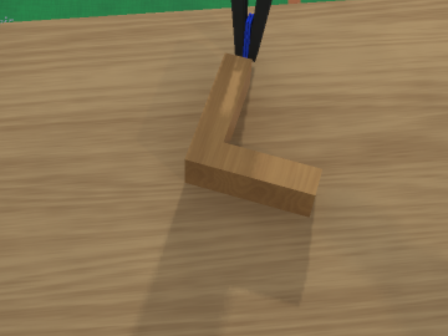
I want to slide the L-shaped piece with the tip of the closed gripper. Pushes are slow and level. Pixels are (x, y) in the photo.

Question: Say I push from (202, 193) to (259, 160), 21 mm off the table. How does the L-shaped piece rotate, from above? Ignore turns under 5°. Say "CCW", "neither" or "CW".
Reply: CCW
